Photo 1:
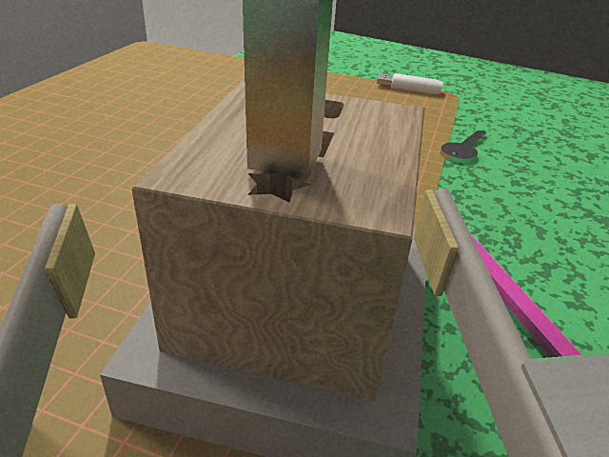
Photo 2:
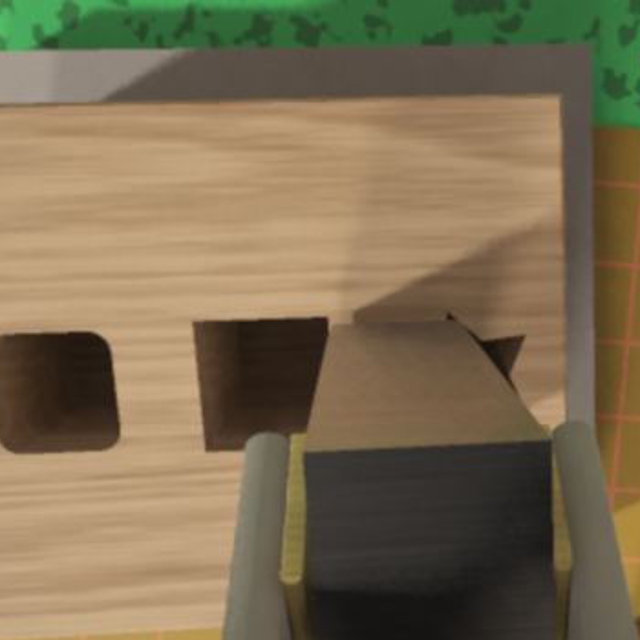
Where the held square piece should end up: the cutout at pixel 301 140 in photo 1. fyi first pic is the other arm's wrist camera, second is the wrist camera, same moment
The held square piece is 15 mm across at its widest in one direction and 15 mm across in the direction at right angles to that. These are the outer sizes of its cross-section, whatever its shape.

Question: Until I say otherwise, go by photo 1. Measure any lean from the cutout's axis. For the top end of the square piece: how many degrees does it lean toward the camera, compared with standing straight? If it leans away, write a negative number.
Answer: +2°

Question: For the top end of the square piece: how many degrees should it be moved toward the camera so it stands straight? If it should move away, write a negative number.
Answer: -2°

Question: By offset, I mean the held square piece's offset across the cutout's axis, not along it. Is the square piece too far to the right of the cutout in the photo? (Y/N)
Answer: N

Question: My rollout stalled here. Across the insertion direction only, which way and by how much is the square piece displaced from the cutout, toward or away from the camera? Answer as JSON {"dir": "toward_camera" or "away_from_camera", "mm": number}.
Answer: {"dir": "toward_camera", "mm": 15.5}

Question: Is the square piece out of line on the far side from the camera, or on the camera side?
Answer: On the camera side, 15.5 mm.
